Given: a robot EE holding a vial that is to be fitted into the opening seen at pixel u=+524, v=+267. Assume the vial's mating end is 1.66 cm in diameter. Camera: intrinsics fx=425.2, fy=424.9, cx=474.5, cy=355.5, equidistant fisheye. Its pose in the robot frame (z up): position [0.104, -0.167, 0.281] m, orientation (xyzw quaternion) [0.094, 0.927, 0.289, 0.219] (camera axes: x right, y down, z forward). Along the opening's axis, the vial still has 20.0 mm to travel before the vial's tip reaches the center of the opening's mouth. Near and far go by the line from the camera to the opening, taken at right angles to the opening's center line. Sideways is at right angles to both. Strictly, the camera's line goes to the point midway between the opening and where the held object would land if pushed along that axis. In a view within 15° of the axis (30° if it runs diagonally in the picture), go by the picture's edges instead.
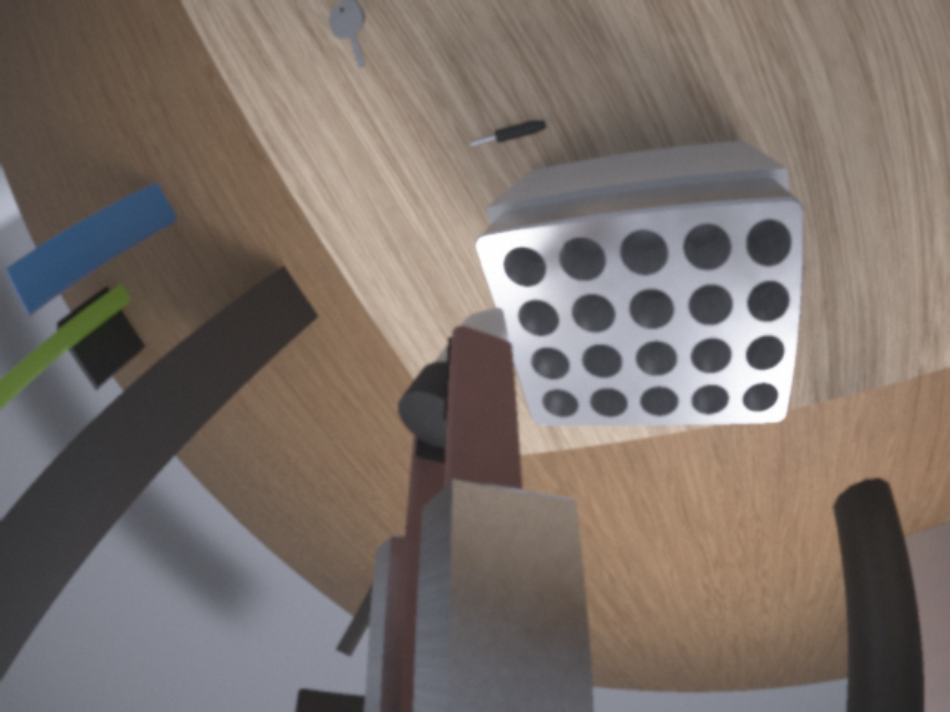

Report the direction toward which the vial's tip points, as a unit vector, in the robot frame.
[0.00, 0.00, -1.00]

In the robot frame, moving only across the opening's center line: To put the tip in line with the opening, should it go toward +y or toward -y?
-y

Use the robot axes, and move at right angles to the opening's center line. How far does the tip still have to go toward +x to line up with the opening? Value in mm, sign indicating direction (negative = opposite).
-6

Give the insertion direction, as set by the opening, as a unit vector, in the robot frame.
[0.00, 0.00, -1.00]

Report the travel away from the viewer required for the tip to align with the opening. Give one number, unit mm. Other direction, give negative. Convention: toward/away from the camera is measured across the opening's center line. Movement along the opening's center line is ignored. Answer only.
-10

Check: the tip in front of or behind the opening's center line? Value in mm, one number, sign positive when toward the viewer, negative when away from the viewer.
-10

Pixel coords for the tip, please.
x=498, y=311

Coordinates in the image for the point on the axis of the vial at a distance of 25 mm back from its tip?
x=474, y=351

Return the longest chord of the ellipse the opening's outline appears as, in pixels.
46 px

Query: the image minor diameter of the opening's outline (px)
40 px

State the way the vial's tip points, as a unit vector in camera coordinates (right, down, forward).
[0.35, -0.58, 0.74]

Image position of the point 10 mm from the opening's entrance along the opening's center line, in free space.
x=516, y=278

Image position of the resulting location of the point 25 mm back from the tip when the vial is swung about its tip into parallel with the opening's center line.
x=474, y=351

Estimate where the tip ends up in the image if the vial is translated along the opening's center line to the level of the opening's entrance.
x=514, y=286

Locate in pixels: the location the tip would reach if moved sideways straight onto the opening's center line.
x=509, y=290
